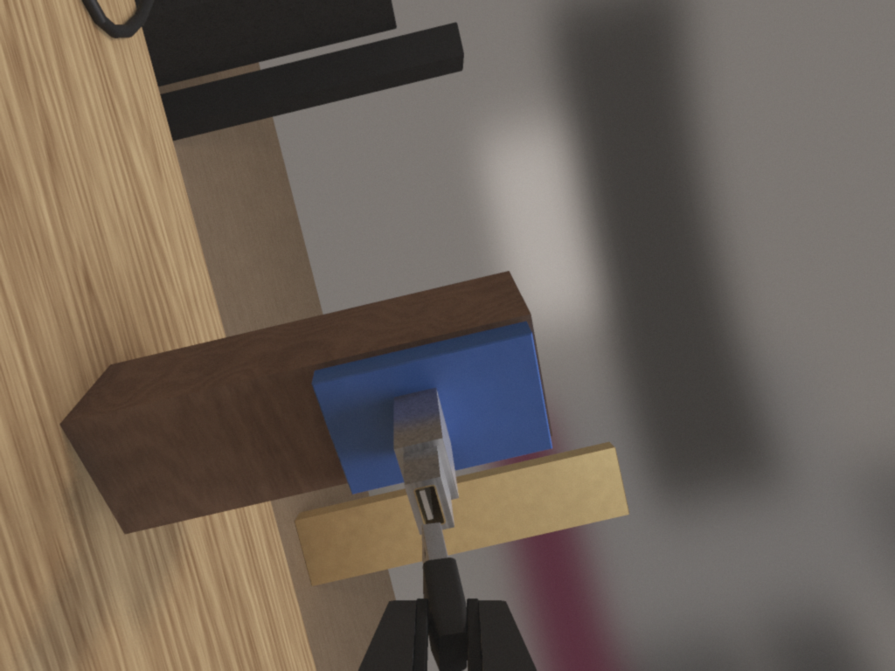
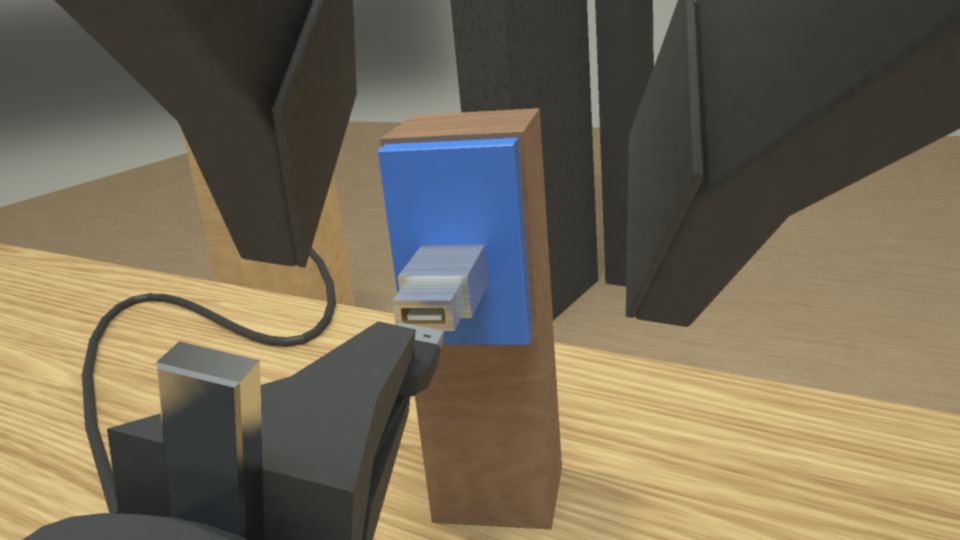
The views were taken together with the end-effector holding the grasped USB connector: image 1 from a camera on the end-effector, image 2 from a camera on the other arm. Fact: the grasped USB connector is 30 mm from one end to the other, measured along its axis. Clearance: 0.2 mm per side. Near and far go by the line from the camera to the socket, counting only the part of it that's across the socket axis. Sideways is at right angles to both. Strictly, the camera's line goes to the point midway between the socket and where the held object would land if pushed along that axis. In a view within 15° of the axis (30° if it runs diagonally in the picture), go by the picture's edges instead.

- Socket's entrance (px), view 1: [430, 506]
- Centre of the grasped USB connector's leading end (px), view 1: [431, 541]
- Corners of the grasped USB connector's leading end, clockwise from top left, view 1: [421, 523], [440, 521], [440, 558], [422, 561]
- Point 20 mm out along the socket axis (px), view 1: [435, 566]
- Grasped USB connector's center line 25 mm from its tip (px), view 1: [449, 631]
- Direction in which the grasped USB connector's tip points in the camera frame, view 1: [-0.17, -0.45, 0.88]
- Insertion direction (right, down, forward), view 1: [-0.08, -0.43, 0.90]
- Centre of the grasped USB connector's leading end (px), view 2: [421, 334]
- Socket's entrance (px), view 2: [423, 315]
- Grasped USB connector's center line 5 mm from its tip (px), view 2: [416, 341]
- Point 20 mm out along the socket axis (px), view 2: [402, 348]
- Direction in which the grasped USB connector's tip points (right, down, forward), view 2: [0.15, -0.29, 0.95]
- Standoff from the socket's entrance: 10.0 mm
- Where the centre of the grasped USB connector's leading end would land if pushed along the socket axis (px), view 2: [430, 318]
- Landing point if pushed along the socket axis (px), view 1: [428, 513]

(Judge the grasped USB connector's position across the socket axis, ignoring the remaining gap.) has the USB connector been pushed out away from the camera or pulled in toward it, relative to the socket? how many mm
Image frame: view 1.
pushed out away from the camera, 2.1 mm

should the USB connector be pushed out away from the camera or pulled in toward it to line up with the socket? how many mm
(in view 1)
pulled in toward the camera, 2.1 mm

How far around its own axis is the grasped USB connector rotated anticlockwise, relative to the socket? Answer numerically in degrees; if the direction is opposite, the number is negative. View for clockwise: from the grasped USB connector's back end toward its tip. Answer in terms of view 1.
-12

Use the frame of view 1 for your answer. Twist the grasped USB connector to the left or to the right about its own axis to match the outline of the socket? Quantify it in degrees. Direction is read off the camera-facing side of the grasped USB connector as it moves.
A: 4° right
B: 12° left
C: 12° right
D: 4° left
B

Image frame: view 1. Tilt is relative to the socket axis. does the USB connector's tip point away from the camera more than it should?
no

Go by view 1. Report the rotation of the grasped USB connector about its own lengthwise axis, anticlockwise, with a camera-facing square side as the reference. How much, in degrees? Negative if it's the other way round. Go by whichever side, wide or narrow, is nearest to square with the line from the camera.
-8

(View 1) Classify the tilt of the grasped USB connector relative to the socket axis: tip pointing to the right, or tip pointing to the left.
Left

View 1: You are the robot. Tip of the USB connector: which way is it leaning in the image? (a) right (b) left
b

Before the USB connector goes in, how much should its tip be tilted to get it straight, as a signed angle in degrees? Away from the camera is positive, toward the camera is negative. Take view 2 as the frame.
-5°

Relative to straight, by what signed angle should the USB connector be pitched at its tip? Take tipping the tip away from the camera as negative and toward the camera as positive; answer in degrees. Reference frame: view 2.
+5°
